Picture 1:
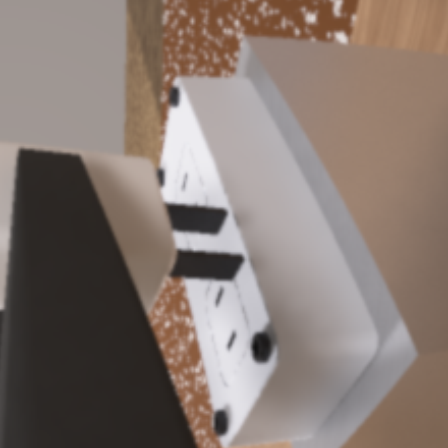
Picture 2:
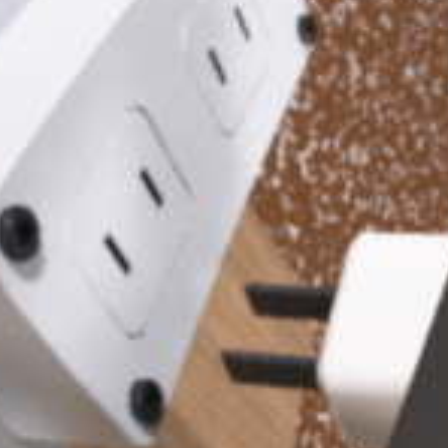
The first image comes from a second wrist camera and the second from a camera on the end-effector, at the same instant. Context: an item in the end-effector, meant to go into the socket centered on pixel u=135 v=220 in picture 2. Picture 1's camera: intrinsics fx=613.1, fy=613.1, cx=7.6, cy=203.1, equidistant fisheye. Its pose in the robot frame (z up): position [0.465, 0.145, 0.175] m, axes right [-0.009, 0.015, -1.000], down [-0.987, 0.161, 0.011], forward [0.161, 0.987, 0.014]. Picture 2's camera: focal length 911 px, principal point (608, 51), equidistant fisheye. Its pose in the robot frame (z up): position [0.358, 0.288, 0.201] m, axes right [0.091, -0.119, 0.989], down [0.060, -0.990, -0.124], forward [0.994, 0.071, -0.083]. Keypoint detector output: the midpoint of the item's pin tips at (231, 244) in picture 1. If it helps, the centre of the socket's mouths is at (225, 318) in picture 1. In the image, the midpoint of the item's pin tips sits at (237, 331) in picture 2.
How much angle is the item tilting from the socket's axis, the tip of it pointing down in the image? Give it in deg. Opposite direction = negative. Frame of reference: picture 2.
-6

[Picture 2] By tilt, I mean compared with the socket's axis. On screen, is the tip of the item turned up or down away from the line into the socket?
up

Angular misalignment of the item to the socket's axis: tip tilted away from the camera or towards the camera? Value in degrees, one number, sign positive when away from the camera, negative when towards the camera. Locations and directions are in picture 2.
-6

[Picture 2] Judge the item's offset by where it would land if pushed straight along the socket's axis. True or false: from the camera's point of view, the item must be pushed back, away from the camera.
False

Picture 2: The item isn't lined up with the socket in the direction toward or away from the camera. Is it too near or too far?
Too far

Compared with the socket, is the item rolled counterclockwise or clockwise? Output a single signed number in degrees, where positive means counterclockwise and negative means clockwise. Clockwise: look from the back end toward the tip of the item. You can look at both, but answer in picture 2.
0
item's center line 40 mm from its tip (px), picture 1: (33, 226)
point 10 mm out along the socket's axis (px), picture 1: (183, 320)
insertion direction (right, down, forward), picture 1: [1.00, -0.01, -0.01]
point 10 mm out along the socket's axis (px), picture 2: (197, 216)
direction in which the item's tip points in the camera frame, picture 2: [-1.00, 0.00, 0.00]
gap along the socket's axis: 4.6 mm
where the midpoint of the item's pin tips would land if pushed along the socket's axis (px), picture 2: (210, 332)
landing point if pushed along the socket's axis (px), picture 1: (252, 243)

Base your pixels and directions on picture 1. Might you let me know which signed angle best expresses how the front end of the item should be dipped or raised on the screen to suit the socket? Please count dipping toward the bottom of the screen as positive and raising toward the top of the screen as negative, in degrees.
-5°

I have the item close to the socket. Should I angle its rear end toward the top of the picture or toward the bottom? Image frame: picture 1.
Bottom
